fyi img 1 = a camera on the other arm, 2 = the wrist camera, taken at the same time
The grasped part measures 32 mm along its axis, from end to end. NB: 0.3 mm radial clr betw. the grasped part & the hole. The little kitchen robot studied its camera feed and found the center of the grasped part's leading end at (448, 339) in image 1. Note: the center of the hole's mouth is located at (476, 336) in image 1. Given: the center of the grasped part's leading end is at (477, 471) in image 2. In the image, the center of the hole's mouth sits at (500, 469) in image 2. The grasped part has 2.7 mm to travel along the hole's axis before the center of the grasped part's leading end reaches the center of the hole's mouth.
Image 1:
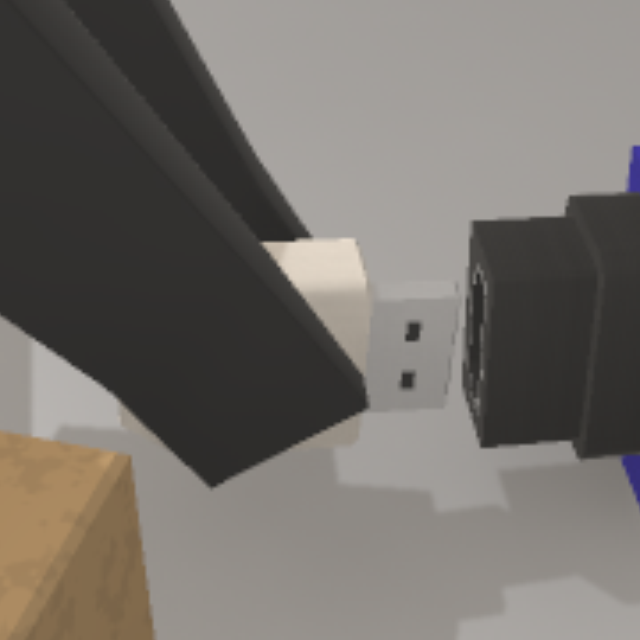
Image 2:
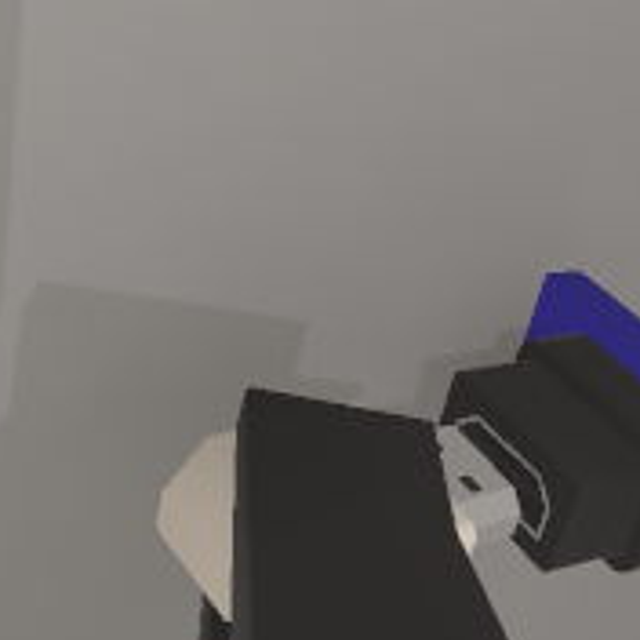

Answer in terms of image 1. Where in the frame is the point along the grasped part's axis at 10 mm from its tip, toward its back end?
(348, 344)
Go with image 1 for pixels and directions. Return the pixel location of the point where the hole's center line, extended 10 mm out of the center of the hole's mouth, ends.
(375, 343)
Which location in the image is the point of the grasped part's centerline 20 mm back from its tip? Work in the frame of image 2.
(312, 519)
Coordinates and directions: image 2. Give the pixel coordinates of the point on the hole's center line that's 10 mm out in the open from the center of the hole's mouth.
(419, 485)
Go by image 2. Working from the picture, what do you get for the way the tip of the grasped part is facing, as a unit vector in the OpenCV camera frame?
[0.81, -0.23, 0.54]
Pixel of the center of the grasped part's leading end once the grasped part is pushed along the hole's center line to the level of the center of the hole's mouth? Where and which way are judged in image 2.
(499, 467)
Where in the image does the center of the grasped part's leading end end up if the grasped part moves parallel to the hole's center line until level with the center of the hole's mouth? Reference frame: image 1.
(476, 337)
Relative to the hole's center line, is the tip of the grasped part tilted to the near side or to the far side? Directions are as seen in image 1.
Far side
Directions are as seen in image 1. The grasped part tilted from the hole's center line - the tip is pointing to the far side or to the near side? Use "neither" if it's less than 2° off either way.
Far side
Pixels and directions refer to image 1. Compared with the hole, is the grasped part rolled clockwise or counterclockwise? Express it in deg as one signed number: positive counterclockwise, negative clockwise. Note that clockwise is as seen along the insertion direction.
-4
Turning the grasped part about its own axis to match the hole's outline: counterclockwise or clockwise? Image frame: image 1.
Counterclockwise
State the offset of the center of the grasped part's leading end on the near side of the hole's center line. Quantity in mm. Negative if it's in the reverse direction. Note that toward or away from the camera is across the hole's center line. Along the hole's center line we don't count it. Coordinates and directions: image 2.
-0.1
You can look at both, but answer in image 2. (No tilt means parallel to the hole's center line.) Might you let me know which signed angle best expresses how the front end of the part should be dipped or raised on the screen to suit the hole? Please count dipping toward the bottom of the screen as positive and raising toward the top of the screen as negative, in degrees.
+4°
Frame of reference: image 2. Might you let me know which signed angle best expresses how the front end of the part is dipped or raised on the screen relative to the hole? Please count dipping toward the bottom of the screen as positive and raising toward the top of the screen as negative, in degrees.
-4°
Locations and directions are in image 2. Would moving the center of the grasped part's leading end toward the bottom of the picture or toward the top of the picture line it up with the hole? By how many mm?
0.2 mm down
